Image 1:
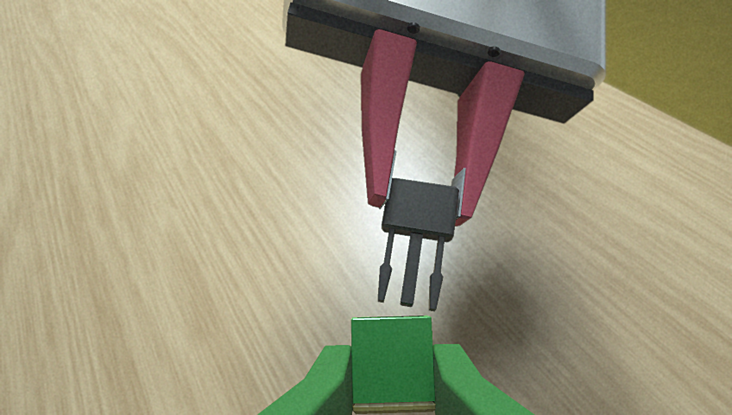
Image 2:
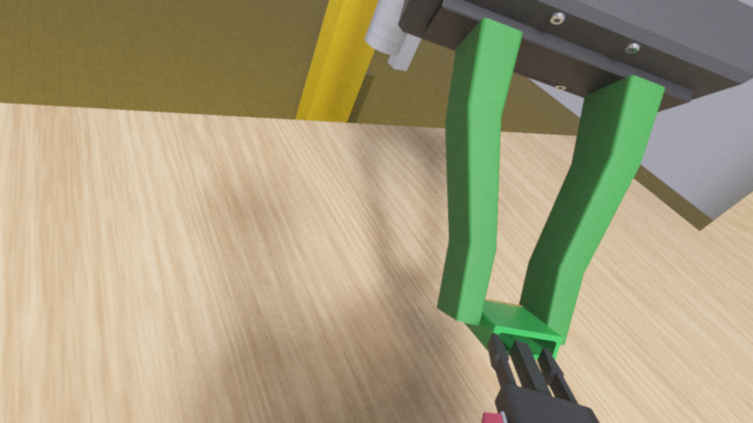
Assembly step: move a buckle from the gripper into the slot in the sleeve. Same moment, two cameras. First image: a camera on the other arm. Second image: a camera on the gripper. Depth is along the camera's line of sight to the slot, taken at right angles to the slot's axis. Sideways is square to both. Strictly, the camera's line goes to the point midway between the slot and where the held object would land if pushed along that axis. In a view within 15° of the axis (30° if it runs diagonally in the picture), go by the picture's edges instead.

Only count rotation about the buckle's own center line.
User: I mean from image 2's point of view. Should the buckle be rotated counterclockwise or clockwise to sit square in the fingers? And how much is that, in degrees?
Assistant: Counterclockwise, 13.3 degrees
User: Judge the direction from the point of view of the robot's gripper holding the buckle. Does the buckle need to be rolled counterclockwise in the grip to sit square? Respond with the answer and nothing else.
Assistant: Yes
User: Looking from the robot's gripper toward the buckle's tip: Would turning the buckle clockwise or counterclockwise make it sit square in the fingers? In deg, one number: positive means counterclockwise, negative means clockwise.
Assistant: +13.3
